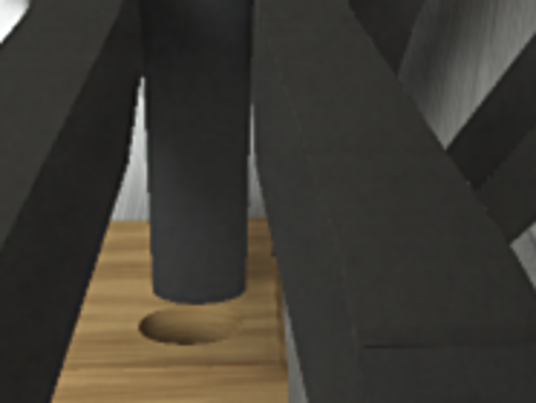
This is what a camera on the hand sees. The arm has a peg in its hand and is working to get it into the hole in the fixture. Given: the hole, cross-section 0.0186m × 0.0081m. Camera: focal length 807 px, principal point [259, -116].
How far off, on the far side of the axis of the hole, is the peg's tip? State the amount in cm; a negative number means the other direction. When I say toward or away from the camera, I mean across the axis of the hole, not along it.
+0.4
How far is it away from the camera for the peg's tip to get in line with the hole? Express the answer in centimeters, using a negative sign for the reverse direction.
-0.4
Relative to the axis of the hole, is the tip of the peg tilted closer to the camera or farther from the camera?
farther
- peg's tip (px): [199, 288]
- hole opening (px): [191, 324]
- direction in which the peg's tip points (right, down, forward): [-0.03, 0.90, 0.44]
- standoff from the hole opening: 0.4 cm
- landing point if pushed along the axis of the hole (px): [199, 306]
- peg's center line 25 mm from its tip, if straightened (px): [195, 172]
